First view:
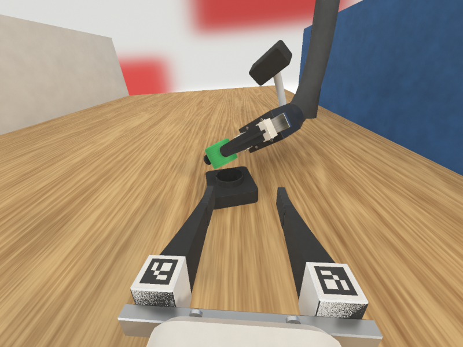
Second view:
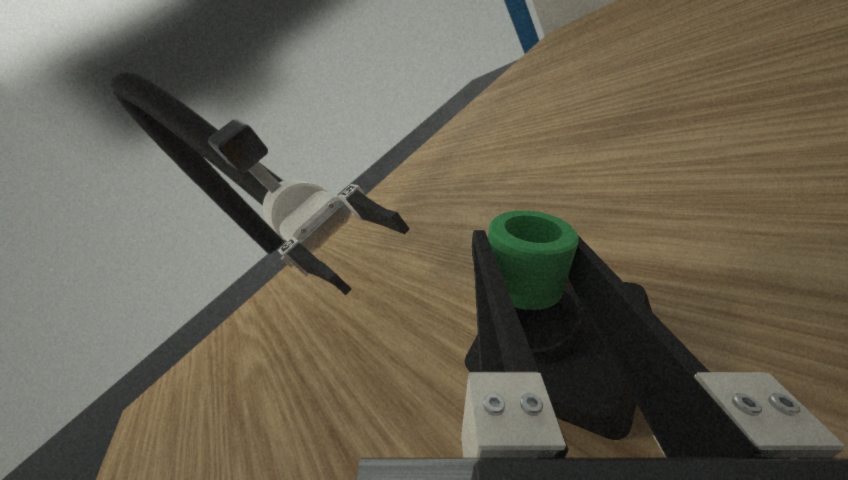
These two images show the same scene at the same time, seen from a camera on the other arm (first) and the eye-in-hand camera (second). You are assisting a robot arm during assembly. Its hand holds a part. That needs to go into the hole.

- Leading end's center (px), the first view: (225, 163)
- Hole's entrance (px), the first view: (229, 174)
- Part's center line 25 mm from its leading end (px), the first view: (217, 146)
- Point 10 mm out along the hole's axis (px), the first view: (229, 168)
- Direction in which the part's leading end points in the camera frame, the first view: [0.45, 0.89, 0.11]
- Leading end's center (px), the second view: (521, 282)
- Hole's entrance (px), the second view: (537, 315)
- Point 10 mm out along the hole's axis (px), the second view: (530, 302)
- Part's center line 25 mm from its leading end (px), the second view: (531, 236)
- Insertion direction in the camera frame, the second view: [0.52, 0.73, 0.45]
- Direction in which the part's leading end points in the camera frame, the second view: [0.00, 0.85, 0.52]
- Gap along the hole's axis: 19.9 mm
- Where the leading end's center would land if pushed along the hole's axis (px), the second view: (537, 309)
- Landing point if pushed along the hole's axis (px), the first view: (227, 175)
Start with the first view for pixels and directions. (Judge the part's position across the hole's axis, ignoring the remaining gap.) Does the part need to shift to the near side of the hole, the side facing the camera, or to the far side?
far
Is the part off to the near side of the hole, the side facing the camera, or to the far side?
near
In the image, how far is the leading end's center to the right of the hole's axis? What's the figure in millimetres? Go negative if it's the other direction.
-3.6
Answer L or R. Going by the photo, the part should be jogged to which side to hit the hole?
R
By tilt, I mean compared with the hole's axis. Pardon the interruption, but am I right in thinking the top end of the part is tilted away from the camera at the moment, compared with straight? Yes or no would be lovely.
Yes
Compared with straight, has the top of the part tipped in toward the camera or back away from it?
It has tipped 23.0 degrees back away from the camera.
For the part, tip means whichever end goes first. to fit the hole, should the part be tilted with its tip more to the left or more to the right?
left
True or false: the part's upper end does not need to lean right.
false
